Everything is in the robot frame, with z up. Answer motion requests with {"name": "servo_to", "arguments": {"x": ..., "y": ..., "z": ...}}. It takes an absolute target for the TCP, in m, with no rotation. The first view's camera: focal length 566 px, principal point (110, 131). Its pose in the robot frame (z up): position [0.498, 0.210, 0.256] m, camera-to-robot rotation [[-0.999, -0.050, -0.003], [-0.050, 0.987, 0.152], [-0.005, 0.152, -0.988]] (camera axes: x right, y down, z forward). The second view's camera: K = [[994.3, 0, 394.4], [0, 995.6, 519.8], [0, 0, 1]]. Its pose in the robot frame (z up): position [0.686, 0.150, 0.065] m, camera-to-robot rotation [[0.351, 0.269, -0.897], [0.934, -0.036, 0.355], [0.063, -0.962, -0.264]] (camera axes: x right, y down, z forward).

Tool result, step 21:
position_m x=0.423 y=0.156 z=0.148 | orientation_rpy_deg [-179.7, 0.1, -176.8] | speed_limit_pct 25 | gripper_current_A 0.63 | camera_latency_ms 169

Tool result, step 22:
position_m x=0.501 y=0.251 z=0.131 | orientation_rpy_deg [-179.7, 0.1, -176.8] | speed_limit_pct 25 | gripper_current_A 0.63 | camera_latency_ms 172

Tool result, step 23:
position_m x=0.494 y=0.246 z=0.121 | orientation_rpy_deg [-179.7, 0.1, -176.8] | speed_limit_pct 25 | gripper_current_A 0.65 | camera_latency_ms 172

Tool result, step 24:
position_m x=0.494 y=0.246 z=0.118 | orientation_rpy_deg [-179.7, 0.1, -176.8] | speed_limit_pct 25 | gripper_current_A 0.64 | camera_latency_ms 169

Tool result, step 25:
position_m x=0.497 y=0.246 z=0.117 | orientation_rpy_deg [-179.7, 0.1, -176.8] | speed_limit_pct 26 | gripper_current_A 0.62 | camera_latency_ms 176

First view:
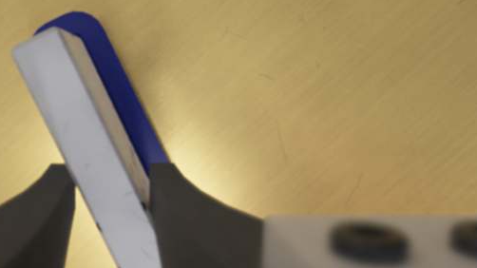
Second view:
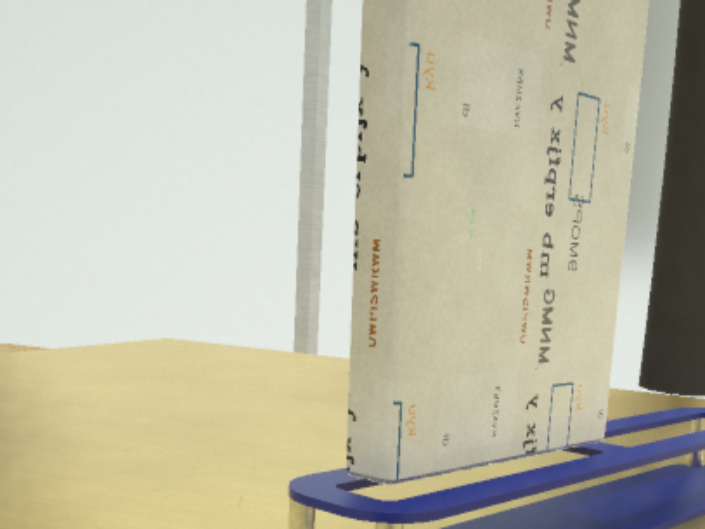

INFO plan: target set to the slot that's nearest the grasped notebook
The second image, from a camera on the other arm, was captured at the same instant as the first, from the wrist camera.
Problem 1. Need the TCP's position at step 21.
x=0.423 y=0.156 z=0.148
